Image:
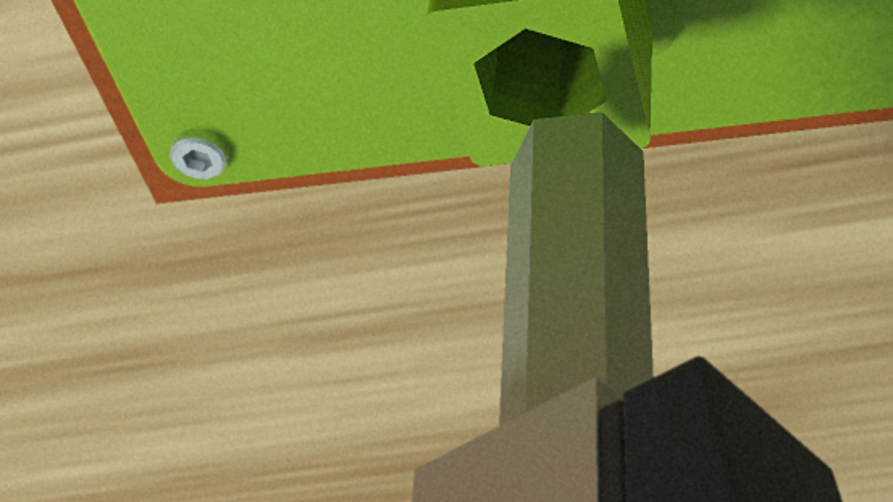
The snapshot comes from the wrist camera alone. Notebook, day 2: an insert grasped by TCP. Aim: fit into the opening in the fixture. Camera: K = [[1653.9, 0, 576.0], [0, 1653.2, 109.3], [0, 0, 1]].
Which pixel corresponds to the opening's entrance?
(540, 82)

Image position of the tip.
(576, 154)

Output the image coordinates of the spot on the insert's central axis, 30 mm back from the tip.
(576, 480)

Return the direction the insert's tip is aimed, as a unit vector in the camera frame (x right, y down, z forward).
[0.00, -0.66, 0.75]

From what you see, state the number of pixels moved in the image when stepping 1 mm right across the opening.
12.6

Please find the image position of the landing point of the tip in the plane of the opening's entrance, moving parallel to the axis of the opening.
(581, 90)

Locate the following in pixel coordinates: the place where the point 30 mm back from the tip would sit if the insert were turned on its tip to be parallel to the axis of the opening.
(553, 482)

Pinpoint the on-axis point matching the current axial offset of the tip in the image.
(534, 145)

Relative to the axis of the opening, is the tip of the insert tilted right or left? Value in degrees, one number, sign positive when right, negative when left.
-3

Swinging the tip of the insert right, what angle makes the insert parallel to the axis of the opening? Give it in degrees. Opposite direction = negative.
3

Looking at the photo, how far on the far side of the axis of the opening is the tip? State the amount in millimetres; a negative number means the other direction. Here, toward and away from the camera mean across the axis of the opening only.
0.6
